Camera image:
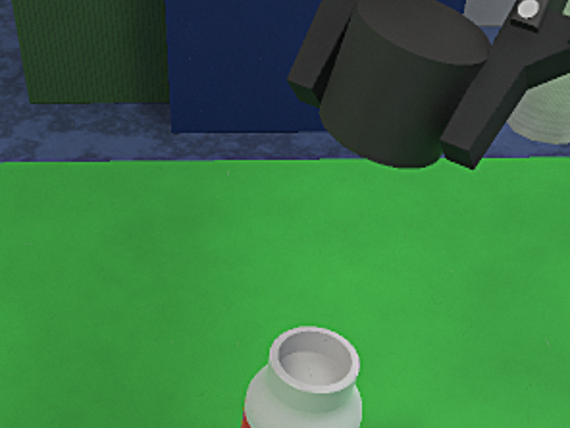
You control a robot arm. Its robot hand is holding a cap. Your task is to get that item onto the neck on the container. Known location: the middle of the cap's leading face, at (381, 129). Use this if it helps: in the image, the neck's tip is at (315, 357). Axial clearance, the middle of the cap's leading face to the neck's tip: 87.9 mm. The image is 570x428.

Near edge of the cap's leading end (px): (374, 162)
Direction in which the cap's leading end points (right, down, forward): [-0.25, 0.63, 0.74]
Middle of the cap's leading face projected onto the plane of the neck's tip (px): (324, 360)
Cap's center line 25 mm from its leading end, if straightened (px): (404, 36)
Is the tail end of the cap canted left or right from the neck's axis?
Right
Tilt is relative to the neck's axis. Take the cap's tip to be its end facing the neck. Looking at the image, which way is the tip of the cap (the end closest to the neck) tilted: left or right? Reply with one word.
left
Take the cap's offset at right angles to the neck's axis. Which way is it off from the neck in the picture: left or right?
Right
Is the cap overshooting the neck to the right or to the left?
right
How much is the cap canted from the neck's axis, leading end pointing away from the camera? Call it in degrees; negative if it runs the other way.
-3.7
